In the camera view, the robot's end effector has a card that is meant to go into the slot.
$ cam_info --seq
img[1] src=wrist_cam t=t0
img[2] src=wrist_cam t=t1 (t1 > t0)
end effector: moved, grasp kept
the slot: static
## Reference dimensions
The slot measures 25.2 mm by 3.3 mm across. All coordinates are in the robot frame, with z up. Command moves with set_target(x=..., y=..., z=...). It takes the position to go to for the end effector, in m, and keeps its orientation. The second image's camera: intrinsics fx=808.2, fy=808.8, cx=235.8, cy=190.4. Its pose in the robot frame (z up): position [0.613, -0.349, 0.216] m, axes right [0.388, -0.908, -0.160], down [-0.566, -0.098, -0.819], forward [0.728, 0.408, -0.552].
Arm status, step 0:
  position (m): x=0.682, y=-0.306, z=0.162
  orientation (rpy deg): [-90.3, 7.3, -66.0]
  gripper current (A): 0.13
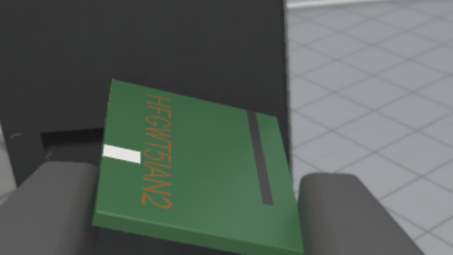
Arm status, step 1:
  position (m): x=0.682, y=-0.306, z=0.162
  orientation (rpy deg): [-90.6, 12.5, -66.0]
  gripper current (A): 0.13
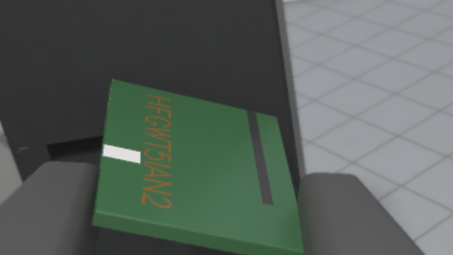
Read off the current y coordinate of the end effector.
-0.306 m
